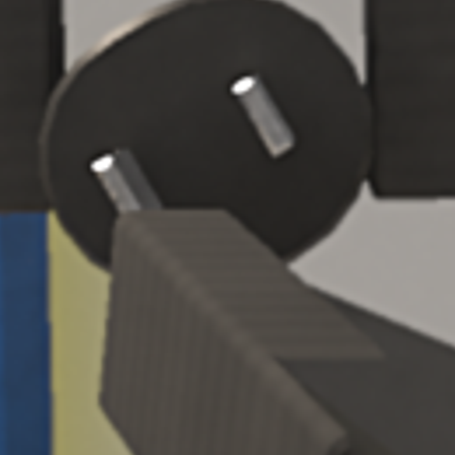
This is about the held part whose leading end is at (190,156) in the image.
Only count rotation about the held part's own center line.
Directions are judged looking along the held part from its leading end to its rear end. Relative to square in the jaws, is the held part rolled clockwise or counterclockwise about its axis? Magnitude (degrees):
27.9° counterclockwise
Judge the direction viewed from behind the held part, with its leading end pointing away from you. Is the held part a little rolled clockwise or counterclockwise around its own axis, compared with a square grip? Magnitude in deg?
27.9° clockwise
